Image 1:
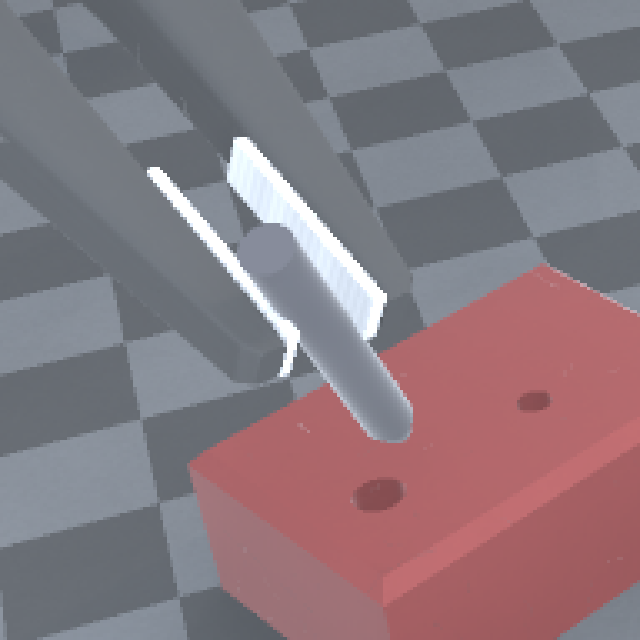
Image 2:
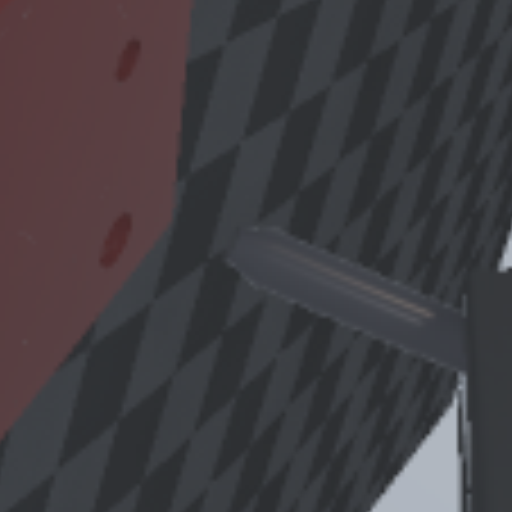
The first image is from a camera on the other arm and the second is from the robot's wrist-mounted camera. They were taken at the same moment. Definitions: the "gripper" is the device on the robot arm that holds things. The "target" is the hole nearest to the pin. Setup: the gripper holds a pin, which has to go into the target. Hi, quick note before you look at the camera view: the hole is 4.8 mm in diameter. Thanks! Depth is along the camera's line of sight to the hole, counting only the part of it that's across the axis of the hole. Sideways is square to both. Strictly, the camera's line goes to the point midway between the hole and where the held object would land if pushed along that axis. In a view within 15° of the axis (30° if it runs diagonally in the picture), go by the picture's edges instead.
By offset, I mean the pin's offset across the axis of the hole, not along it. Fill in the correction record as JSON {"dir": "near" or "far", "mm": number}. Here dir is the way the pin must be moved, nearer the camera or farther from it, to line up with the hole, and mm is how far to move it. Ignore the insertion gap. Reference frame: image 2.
{"dir": "near", "mm": 0.9}

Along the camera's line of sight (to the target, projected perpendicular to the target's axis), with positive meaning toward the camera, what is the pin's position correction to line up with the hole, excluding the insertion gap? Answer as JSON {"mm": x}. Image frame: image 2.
{"mm": 0.9}

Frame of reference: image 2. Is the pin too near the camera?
No

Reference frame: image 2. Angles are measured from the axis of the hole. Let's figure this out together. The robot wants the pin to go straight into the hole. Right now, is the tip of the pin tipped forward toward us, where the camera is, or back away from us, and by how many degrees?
Forward toward us, 29.0 degrees.

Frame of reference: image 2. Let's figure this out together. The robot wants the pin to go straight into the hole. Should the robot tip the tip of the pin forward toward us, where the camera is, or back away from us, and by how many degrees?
Back away from us, 29.0 degrees.

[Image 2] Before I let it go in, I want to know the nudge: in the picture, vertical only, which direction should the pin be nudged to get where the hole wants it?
Down

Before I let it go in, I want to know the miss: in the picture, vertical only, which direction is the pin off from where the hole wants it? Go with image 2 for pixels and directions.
Up

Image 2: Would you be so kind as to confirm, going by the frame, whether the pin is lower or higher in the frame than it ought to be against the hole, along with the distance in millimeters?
Higher, 3.3 mm
